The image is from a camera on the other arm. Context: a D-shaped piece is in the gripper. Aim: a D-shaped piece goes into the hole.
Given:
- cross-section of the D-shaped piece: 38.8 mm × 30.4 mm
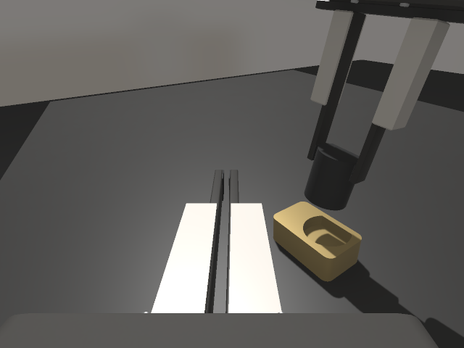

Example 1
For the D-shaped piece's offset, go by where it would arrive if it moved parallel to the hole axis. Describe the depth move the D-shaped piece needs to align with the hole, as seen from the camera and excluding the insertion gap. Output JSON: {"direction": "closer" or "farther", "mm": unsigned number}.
{"direction": "closer", "mm": 11.6}
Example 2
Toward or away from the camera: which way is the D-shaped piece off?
Away from the camera
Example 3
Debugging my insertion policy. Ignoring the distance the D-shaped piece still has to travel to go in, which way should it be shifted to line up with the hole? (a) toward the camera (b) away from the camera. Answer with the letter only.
a
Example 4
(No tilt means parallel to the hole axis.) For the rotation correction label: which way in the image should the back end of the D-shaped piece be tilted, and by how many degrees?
Left, 10°
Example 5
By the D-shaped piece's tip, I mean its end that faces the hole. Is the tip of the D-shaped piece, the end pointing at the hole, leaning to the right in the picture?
No
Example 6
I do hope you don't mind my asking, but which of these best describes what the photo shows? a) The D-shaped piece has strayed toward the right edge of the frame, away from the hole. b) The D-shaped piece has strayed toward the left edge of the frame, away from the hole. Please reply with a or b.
b
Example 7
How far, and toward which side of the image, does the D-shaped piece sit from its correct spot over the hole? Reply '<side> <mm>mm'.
left 5.0mm
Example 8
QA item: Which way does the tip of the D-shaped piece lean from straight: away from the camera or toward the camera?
The tip leans 4° toward the camera.
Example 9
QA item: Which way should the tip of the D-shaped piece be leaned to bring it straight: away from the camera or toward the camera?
The tip should be leaned 4° away from the camera.
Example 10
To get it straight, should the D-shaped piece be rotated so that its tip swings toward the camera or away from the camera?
Away from the camera
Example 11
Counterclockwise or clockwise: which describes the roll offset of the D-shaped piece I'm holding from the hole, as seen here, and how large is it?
Counterclockwise, 3°.
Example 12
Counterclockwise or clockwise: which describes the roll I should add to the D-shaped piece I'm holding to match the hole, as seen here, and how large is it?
Clockwise, 3°.
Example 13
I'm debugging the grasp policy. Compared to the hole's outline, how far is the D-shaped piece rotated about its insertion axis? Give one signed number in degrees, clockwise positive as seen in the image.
-3°
